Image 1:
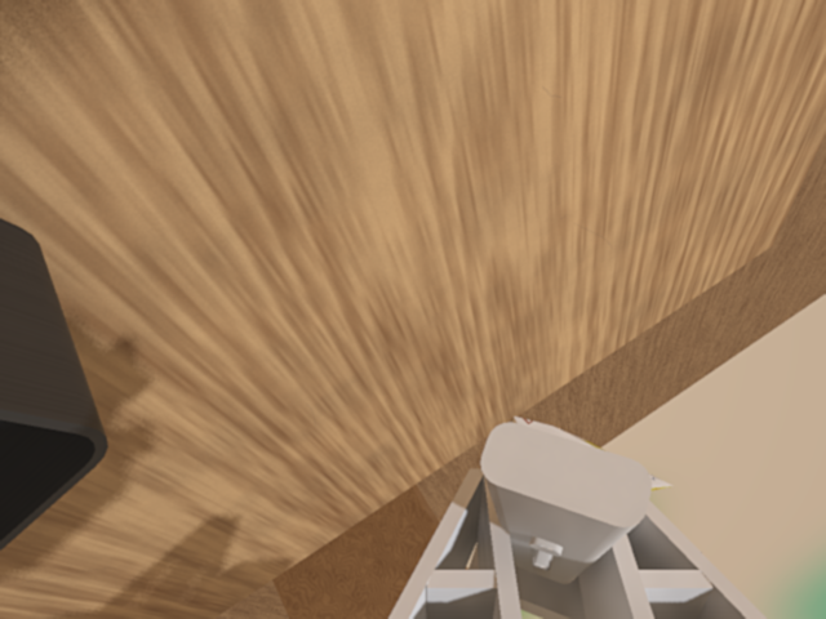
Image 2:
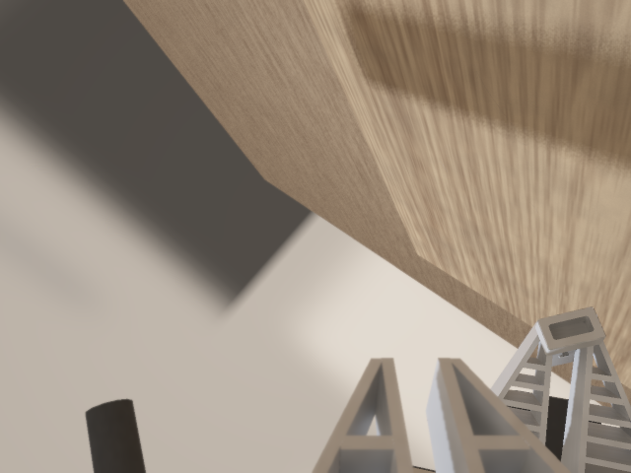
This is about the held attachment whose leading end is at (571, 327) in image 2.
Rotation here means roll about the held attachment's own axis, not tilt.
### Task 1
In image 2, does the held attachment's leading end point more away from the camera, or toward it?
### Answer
toward
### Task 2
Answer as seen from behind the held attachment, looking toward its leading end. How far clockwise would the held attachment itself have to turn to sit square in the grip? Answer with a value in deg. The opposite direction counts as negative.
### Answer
-22
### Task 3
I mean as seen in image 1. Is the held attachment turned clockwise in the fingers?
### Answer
yes
